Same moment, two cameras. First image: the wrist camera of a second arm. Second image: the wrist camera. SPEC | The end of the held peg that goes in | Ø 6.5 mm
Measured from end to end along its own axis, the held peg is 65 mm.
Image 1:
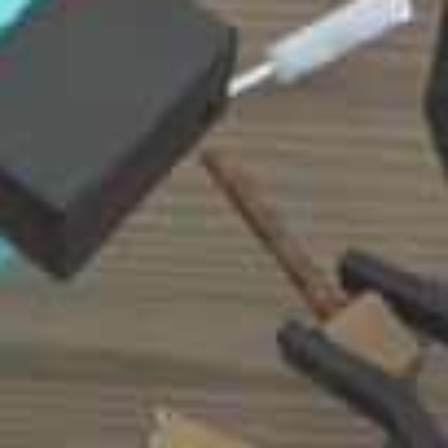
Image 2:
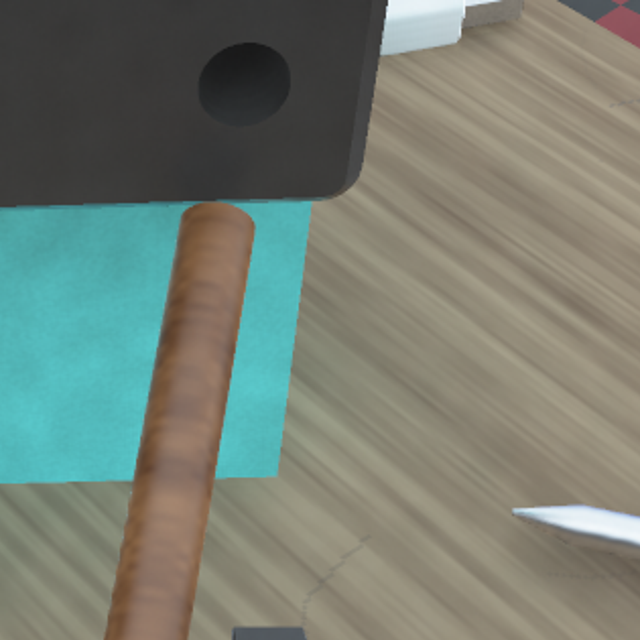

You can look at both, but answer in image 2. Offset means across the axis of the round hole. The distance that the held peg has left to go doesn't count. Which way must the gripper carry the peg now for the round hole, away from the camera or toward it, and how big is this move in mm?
Toward the camera, 10 mm.

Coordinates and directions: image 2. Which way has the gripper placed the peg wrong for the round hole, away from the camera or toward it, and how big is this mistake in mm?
Away from the camera, 10 mm.

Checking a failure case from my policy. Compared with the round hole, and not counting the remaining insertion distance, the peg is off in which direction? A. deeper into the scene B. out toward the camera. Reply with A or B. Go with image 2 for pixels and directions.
A

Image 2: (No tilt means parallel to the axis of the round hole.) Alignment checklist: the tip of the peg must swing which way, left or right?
left

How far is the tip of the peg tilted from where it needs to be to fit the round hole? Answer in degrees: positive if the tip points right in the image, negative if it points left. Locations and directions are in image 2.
+13°

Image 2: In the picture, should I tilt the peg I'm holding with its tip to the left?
Yes

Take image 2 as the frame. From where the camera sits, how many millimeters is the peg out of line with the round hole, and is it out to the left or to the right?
3 mm, to the left

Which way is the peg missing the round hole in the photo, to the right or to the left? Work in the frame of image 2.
It's missing it to the left.

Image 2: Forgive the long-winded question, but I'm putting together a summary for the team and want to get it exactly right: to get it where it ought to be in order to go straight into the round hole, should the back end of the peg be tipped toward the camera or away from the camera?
Toward
